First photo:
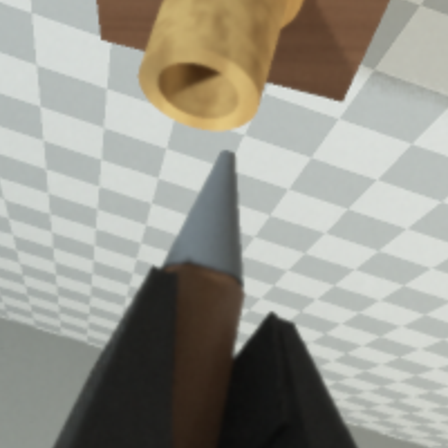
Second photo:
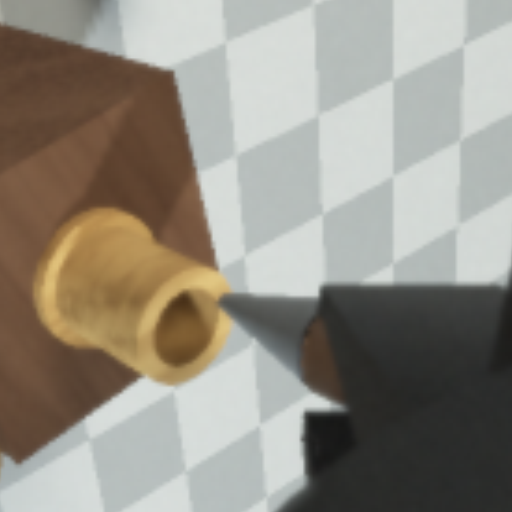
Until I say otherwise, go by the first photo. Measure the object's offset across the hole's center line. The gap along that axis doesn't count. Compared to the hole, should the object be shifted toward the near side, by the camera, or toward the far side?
Toward the near side, 1 mm.
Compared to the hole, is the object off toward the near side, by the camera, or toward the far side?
Toward the far side, 1 mm.
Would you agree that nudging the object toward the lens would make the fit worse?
No
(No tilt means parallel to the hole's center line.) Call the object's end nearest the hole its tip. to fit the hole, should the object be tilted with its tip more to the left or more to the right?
right
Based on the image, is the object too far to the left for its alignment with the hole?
No
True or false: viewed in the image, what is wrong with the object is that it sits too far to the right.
True
